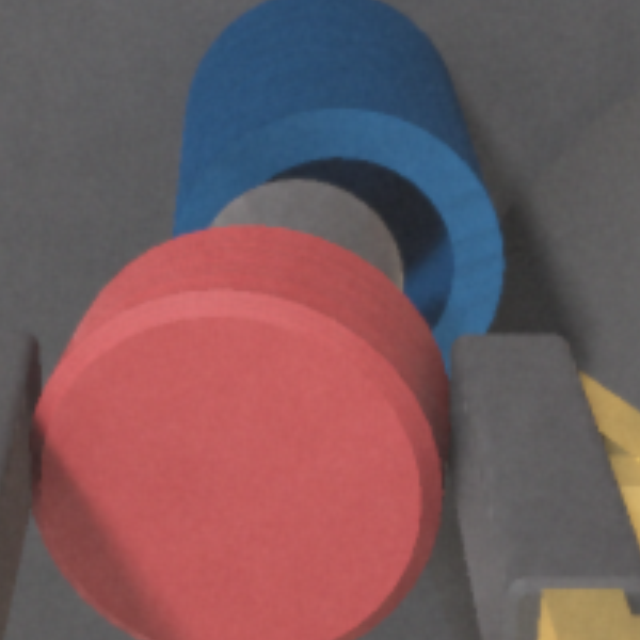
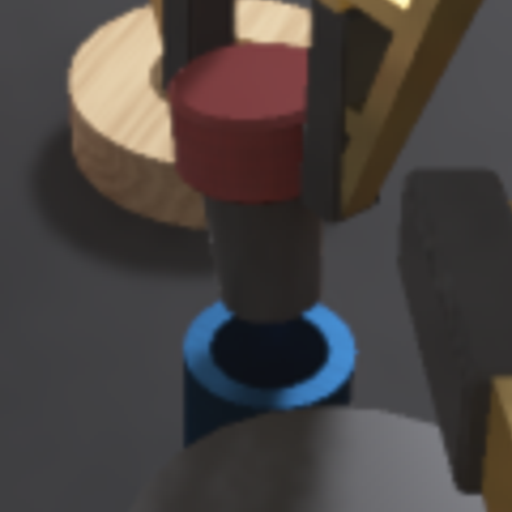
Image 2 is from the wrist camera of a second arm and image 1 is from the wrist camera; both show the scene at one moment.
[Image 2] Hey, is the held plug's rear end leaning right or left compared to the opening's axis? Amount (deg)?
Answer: Left, 5°

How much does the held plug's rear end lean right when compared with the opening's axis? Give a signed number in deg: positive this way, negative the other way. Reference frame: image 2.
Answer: -5

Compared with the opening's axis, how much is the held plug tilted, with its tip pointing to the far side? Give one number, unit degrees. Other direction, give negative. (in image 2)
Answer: -6

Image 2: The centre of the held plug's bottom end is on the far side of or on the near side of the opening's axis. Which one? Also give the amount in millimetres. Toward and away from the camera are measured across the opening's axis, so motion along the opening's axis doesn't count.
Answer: Far side, 3.3 mm

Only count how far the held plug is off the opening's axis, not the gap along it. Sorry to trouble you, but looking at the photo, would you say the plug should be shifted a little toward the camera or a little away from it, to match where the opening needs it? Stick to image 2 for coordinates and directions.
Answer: toward
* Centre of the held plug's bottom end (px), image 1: (299, 278)
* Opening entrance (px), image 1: (336, 271)
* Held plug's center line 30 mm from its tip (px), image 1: (231, 486)
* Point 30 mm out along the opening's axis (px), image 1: (356, 463)
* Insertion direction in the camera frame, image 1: [0.01, -0.44, 0.90]
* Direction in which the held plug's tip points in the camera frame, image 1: [0.15, -0.44, 0.88]
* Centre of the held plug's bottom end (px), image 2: (270, 293)
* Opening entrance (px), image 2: (269, 348)
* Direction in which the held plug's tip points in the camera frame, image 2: [0.09, 0.82, 0.57]
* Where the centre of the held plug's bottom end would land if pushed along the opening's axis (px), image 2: (269, 331)
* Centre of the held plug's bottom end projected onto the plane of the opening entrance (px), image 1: (297, 243)

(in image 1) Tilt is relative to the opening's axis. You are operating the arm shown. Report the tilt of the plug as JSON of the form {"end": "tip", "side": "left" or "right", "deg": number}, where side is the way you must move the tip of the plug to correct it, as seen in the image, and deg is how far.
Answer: {"end": "tip", "side": "left", "deg": 8}

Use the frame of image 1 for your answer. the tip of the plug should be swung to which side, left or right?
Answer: left

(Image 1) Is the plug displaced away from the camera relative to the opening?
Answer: No

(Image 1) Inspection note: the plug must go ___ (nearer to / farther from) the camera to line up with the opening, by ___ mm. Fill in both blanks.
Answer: Farther from, 2.2 mm
